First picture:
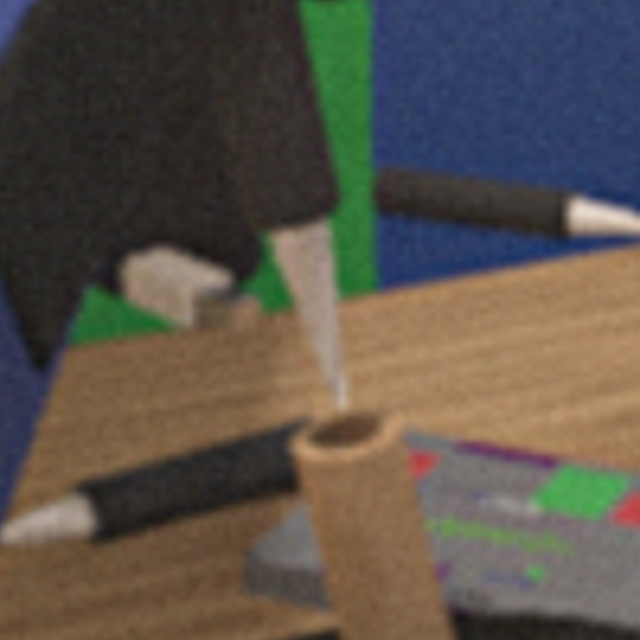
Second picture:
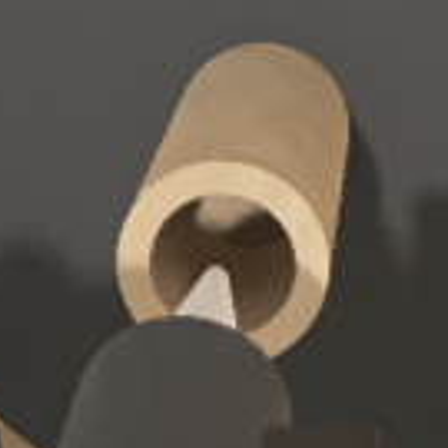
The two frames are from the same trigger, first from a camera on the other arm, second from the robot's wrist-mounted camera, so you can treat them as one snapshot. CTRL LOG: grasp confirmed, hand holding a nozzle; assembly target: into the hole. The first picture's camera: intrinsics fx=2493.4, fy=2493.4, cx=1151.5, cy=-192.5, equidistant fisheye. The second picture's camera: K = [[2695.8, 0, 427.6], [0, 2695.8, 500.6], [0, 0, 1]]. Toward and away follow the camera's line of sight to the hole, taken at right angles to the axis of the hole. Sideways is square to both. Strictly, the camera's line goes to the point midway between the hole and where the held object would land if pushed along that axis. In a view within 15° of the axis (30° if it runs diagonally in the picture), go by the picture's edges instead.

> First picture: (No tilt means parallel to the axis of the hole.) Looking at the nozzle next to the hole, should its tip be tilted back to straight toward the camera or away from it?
Its tip should be tilted back away from the camera.
